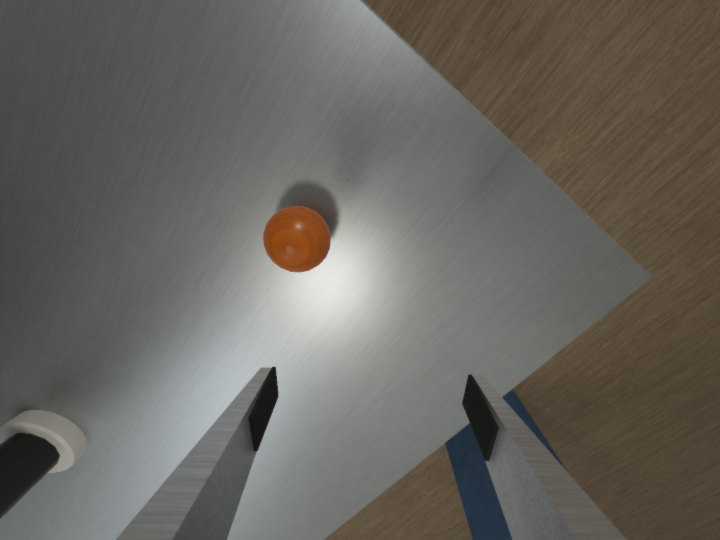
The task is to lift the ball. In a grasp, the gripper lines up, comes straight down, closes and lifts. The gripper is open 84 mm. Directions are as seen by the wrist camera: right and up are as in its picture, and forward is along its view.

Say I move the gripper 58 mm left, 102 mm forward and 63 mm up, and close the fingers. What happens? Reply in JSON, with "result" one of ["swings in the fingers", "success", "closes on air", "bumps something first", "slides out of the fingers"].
{"result": "success"}

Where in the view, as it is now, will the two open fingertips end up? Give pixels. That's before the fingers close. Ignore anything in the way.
(245, 254) and (346, 258)

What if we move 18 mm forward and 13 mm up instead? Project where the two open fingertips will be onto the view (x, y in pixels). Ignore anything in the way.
(288, 341) and (451, 347)

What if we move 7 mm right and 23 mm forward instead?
(304, 364) and (461, 370)

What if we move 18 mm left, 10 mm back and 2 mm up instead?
(226, 386) and (430, 394)

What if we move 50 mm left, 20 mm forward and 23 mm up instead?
(193, 322) and (353, 328)

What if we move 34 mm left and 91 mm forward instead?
(269, 333) and (376, 337)

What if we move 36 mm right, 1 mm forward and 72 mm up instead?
(358, 221) and (544, 227)

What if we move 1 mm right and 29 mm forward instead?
(295, 359) and (446, 365)
